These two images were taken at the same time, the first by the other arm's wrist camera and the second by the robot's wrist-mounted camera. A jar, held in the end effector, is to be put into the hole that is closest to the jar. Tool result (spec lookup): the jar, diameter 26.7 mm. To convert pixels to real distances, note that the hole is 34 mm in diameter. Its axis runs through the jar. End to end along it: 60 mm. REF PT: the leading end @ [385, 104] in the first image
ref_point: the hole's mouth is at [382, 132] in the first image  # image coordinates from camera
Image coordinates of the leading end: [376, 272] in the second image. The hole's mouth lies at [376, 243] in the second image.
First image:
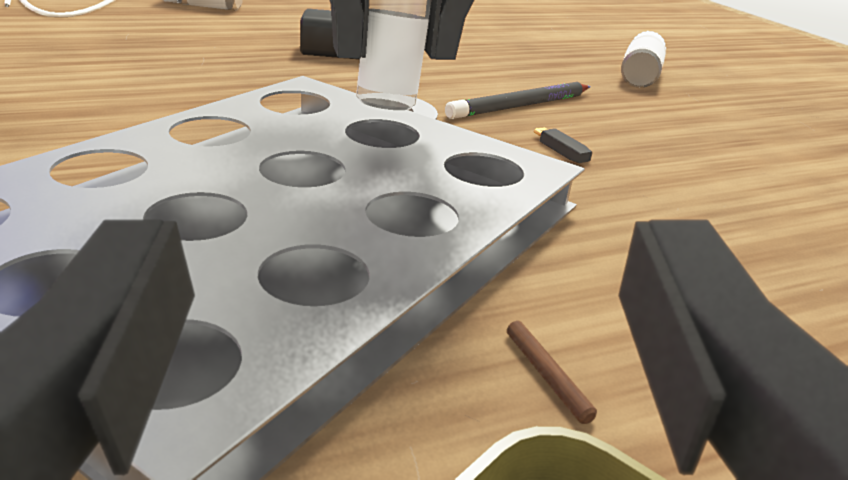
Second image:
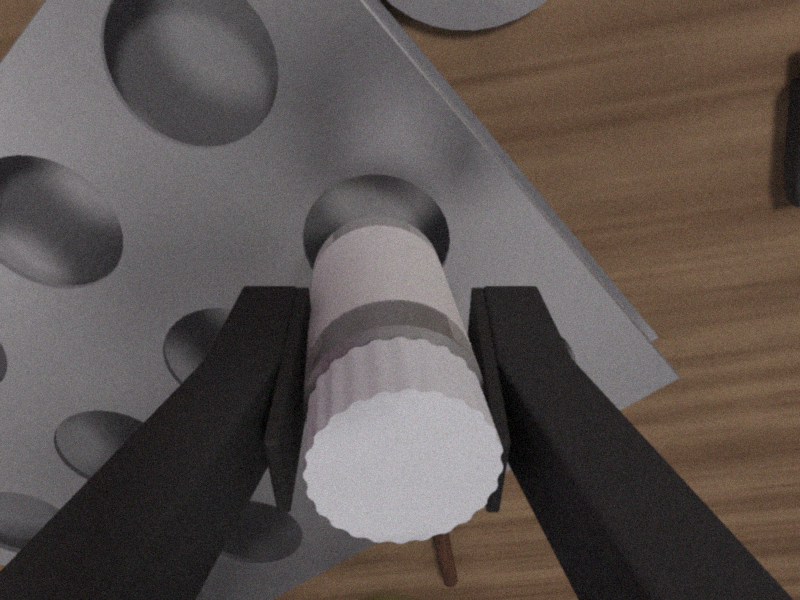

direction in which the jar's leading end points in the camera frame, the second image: [-0.09, -0.45, 0.89]
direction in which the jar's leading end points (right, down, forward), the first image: [-0.15, 0.92, 0.36]

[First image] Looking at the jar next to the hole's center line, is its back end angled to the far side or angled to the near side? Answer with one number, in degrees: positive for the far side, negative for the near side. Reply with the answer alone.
8

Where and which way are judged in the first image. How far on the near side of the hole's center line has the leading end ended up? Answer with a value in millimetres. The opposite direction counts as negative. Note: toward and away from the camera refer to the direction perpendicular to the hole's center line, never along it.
-0.5
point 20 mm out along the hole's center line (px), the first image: [385, 90]
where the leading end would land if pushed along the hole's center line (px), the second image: [378, 241]

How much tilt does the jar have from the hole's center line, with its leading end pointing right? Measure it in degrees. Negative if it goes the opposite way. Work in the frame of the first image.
-3

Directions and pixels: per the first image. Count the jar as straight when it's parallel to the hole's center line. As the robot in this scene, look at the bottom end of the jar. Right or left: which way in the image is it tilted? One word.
left
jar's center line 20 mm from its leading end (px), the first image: [391, 58]
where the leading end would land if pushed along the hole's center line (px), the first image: [383, 132]
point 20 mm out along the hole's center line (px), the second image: [373, 291]

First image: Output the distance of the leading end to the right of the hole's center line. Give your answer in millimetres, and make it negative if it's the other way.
0.4

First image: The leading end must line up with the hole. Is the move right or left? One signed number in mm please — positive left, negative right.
0.4

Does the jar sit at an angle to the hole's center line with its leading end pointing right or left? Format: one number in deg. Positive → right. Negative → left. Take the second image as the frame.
-5

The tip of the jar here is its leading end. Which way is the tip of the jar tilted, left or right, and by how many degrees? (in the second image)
Left, 5 degrees
